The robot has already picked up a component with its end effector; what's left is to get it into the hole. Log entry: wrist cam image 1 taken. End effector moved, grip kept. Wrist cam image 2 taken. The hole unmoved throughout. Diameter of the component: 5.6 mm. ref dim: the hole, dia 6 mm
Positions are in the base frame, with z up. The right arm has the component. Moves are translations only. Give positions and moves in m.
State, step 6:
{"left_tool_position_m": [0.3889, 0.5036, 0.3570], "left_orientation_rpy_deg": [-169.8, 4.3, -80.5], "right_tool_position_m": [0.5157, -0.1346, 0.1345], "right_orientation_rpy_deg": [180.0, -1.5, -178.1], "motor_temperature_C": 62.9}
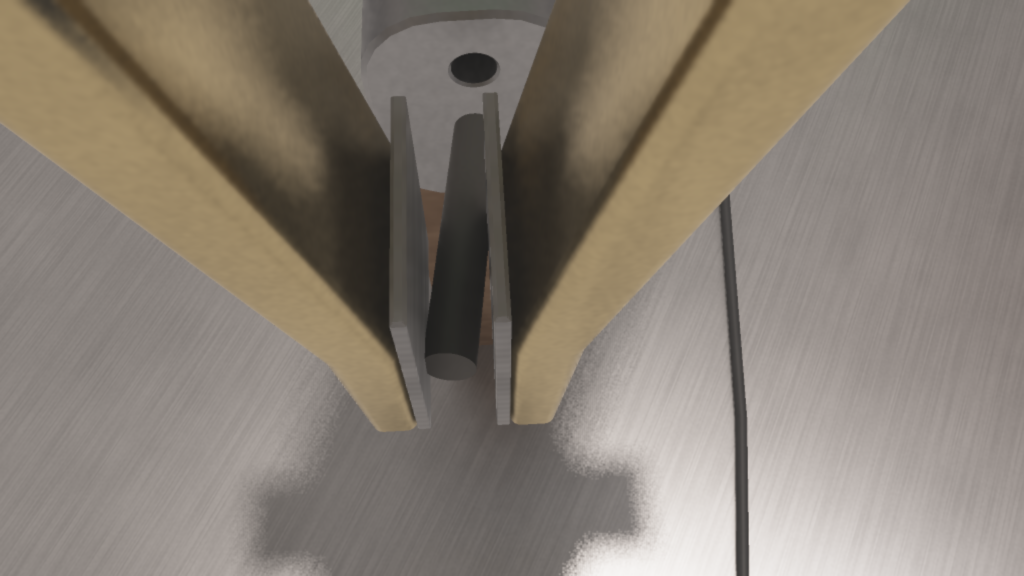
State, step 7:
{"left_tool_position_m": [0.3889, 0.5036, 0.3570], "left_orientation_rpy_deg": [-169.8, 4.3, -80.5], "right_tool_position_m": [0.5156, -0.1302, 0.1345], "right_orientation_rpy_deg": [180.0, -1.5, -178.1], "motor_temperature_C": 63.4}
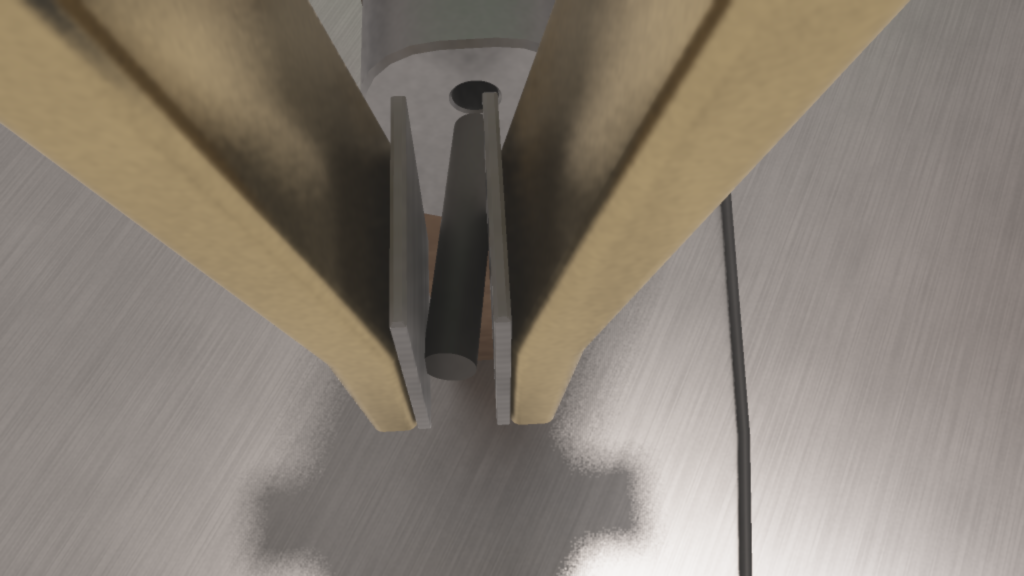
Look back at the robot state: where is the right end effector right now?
[0.5156, -0.1302, 0.1345]
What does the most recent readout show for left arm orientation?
[-169.8, 4.3, -80.5]
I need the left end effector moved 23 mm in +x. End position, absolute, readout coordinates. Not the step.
[0.4119, 0.5036, 0.3570]
